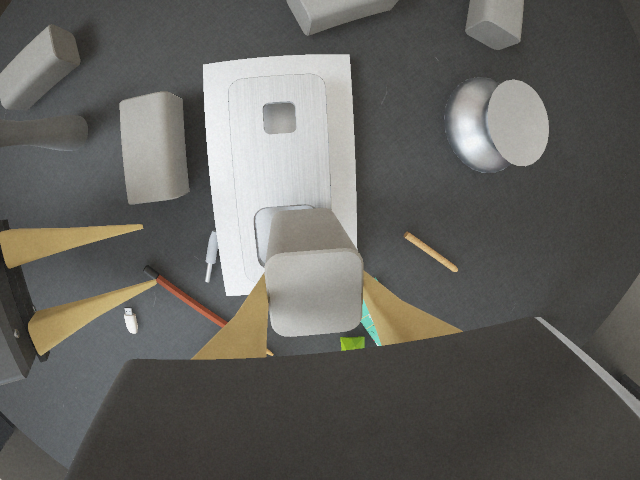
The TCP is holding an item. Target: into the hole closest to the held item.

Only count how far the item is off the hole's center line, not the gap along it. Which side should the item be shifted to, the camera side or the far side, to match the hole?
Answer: The camera side, 1.2 mm.
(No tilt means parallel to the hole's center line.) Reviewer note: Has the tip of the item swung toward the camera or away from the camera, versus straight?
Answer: The tip has swung 2.7° toward the camera.
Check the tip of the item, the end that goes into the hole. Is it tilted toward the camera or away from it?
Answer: Toward the camera
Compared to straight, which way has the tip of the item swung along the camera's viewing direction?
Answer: Toward the camera
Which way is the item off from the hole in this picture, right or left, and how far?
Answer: Right, 10.5 mm
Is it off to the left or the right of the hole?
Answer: right
